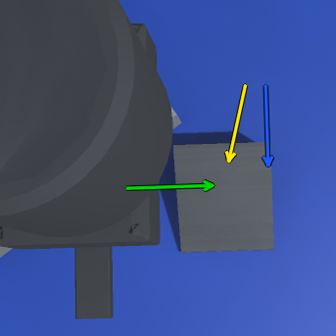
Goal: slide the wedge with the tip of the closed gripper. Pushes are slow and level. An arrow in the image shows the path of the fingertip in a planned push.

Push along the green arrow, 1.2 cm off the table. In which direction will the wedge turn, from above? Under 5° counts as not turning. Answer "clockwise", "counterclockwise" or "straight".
straight

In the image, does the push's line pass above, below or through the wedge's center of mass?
Through it

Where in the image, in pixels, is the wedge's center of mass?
[225, 186]

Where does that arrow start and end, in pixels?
From [127, 188] to [212, 185]
